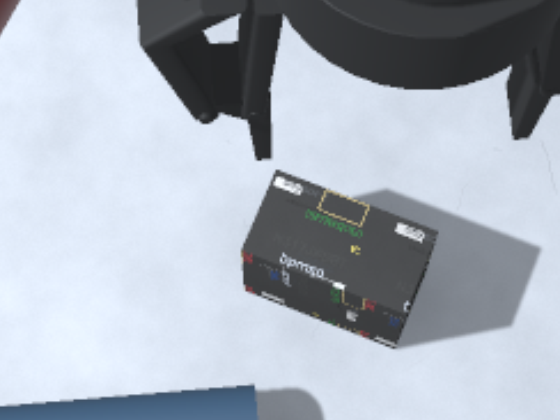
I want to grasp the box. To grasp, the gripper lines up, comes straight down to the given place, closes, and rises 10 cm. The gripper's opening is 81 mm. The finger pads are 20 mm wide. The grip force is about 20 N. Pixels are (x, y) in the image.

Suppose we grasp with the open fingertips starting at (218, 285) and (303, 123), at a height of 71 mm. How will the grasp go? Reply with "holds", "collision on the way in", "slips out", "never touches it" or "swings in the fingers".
never touches it
